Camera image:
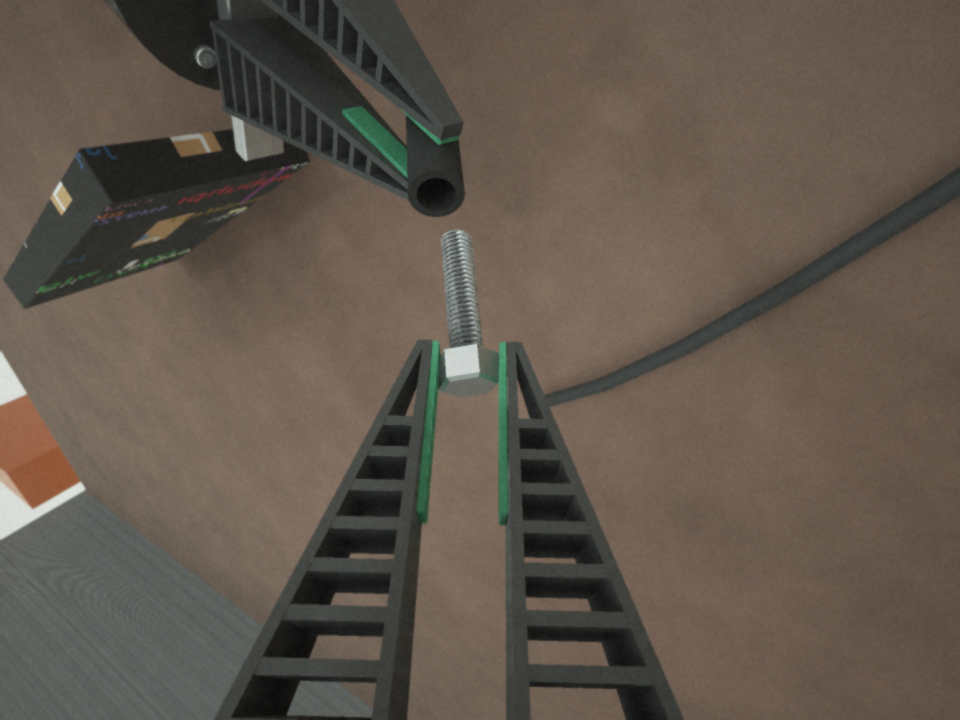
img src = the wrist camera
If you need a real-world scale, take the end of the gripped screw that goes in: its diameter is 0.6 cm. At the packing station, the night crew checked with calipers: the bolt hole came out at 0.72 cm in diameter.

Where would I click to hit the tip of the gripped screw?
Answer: x=456, y=238
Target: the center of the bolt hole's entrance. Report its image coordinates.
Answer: x=436, y=194
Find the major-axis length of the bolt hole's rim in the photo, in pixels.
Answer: 40
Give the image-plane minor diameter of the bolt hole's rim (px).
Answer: 32
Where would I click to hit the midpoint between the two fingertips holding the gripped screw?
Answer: x=469, y=349
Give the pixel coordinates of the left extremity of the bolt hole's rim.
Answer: x=416, y=196
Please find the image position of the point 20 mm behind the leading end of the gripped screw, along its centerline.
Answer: x=464, y=330
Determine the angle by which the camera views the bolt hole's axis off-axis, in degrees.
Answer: 39
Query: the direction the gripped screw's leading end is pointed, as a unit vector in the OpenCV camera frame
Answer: [-0.09, -0.91, 0.41]
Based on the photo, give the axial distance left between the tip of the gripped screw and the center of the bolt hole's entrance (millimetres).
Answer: 3.1
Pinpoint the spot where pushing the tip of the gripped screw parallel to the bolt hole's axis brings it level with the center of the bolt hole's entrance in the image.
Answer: x=455, y=227
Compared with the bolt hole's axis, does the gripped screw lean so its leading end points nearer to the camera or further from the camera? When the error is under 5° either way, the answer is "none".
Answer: nearer
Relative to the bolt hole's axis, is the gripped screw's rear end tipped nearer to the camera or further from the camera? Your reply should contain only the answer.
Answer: further
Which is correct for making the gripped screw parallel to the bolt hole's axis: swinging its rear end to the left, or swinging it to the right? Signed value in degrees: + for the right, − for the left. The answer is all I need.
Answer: 0
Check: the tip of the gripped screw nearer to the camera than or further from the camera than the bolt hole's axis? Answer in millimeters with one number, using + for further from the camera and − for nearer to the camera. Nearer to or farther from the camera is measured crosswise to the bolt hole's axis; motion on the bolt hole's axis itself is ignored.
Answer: +8.0
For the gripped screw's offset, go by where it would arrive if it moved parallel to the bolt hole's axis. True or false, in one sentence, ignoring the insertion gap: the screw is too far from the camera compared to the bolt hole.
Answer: True, it is too far from the camera.
